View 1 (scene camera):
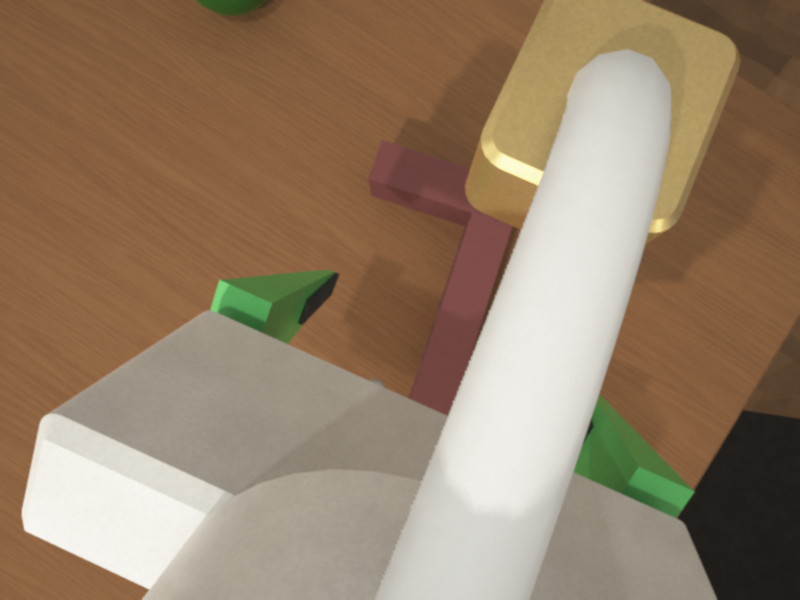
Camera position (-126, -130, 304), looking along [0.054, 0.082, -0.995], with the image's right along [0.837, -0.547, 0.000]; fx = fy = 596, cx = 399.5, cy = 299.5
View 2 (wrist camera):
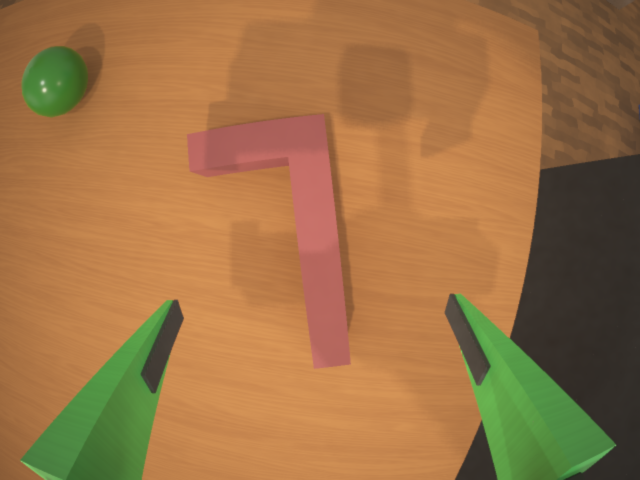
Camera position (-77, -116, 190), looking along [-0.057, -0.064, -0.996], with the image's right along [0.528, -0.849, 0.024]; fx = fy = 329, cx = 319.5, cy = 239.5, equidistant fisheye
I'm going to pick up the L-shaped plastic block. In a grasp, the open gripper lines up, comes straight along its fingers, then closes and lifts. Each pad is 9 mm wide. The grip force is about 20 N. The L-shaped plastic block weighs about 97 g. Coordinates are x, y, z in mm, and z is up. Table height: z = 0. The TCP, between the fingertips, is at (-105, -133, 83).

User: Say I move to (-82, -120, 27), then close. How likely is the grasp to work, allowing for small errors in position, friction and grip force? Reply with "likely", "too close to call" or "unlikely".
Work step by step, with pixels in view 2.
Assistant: Open fingertips: (220, 226) and (407, 223)
Their height above the table: 27 mm
Way in: clear.
The fingers overlap it by 5 mm from their tips.
Width at the pads: 20 mm
Once gripped, the pads press on it about 10° from head-on.
Weight: about 97 g
Center of mass: (296, 216)
The pads can hold that.
Answer: likely

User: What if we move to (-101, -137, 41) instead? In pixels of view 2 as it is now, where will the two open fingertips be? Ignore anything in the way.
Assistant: (223, 281) and (422, 276)

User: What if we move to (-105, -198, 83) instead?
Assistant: (334, 397) and (545, 367)

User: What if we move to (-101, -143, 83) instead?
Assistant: (207, 314) and (470, 306)

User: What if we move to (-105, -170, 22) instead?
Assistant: (282, 312) and (452, 304)
